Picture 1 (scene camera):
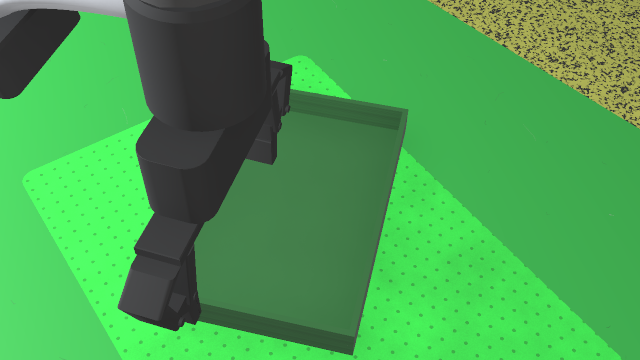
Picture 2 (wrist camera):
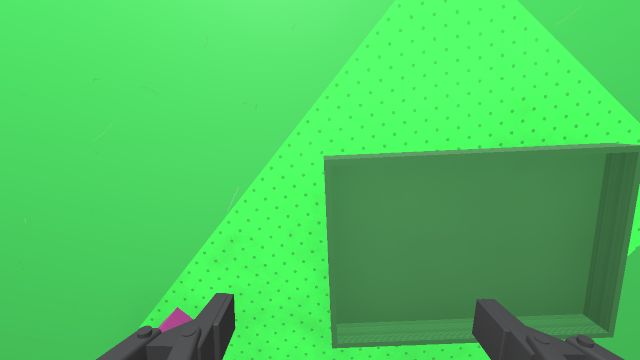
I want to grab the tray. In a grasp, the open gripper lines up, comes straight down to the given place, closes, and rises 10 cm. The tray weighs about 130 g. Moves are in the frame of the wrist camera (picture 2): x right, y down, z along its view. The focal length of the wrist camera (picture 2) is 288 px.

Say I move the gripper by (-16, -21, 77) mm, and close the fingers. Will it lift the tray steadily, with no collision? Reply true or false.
true

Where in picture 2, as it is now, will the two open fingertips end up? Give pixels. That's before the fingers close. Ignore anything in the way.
(244, 232) and (393, 235)

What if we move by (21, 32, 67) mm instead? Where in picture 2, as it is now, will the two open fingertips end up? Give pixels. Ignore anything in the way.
(295, 313) and (451, 317)

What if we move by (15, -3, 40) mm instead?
(280, 274) and (462, 278)

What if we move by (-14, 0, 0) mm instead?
(202, 311) and (441, 316)

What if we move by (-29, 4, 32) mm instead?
(199, 291) and (390, 295)

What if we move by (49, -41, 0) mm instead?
(344, 217) and (583, 223)

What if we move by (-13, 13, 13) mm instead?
(215, 324) and (432, 328)

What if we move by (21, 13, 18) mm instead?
(286, 320) and (496, 325)

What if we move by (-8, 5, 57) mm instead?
(249, 279) and (414, 282)
